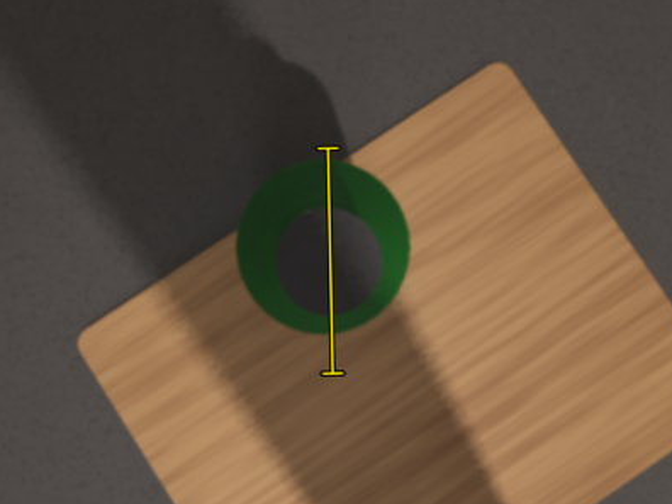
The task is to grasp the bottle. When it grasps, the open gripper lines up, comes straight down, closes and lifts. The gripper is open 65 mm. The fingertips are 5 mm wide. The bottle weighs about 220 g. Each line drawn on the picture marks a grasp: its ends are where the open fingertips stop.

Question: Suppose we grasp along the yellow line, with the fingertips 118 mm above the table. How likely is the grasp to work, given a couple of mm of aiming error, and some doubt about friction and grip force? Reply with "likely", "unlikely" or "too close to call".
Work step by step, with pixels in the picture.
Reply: Open fingertips: [327, 148] and [332, 373]
Way in: clear.
The fingers overlap it by 12 mm from their tips.
Width at the pads: 27 mm
Once gripped, the pads press on it head-on.
Weight: about 220 g
Center of mass: [319, 237], 2 mm horizontally from the middle of where it's gripped
The pads can hold that.
Answer: likely
